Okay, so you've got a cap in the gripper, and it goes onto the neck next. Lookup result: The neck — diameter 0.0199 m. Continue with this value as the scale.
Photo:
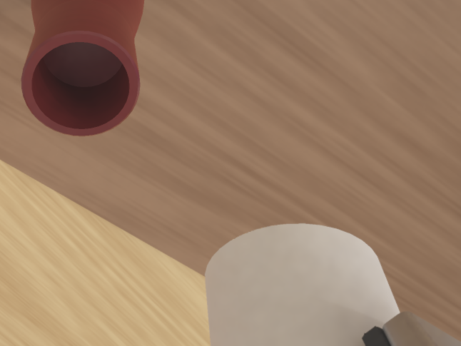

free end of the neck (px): [80, 87]
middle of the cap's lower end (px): [289, 276]
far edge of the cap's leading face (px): [293, 322]
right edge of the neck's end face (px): [139, 75]
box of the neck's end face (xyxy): [21, 31, 140, 137]
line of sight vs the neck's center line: 28 deg
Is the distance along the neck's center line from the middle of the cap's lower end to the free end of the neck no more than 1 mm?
no
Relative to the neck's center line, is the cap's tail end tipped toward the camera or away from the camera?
away
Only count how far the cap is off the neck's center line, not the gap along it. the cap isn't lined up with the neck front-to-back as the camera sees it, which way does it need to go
forward, toward the camera
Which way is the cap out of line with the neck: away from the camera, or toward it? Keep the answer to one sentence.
It is out of line away from the camera.
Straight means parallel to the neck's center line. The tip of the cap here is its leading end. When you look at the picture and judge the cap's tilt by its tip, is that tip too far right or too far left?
The tip is too far right.
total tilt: 10 deg
